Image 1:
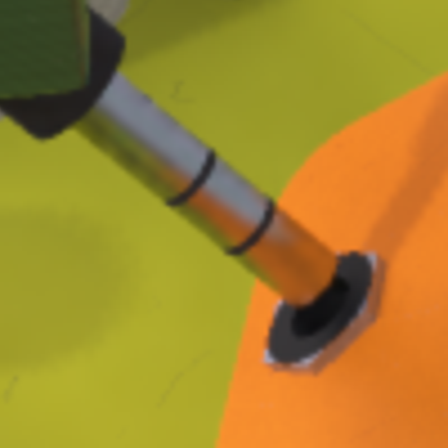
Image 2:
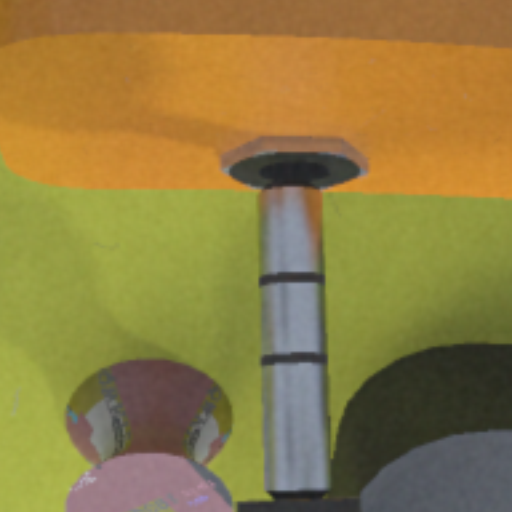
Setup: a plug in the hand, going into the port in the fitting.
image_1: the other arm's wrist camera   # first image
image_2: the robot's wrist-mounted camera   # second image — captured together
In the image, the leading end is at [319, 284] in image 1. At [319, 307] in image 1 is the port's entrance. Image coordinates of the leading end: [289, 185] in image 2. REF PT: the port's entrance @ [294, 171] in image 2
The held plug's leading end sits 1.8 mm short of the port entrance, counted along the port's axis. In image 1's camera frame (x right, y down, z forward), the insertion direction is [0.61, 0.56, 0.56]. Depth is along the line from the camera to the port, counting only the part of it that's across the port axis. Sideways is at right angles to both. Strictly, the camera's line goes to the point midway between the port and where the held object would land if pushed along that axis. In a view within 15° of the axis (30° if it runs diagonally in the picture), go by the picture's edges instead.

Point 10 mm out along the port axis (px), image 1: [246, 241]
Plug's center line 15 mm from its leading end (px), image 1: [202, 187]
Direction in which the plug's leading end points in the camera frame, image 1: [0.64, 0.53, 0.56]
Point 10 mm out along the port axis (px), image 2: [295, 271]
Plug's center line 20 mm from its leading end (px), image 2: [295, 393]
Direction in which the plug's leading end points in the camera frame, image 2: [-0.03, -1.00, 0.01]
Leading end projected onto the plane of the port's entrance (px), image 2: [288, 167]
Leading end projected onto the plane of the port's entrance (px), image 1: [332, 296]

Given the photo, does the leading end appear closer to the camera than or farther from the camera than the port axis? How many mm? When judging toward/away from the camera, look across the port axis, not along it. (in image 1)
0.3 mm closer

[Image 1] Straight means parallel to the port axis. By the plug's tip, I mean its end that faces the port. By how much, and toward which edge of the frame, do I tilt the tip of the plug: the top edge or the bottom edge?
3° toward the bottom edge

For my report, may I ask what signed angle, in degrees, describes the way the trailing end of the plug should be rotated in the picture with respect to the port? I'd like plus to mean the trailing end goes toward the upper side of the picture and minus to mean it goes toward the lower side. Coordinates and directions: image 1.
+3°
